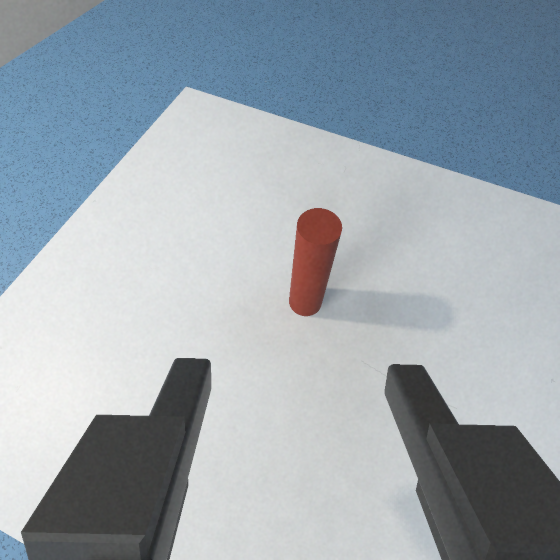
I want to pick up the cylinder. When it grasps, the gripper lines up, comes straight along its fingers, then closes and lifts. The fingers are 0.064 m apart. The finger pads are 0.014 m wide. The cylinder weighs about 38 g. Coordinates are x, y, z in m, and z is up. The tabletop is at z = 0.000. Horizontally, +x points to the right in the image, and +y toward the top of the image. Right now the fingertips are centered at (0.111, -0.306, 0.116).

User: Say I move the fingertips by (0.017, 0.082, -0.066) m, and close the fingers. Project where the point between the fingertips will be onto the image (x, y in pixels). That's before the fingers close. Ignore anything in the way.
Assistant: (315, 273)

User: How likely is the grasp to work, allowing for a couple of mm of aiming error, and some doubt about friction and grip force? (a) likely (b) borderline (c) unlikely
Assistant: a

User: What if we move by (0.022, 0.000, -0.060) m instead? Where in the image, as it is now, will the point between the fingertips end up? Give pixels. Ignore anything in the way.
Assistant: (333, 410)

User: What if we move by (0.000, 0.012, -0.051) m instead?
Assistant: (291, 381)

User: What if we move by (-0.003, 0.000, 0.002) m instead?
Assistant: (290, 375)
